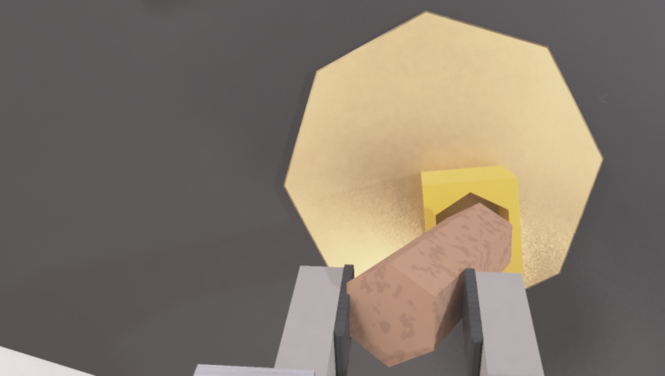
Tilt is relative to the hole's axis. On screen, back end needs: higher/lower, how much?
Higher, 2°
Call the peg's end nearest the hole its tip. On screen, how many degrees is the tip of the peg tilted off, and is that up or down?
2°, up
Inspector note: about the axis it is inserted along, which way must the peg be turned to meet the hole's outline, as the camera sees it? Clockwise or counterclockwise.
counterclockwise
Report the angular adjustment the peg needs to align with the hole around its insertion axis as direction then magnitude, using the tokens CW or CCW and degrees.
CCW 6
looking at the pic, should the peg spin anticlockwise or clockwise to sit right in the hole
anticlockwise
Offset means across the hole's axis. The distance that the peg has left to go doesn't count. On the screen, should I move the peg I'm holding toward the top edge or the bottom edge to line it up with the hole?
bottom
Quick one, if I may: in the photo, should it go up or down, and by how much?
Down, 1 mm
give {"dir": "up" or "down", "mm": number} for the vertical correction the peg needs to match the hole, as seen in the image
{"dir": "down", "mm": 1}
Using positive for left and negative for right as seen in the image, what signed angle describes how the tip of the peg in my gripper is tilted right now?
-21°
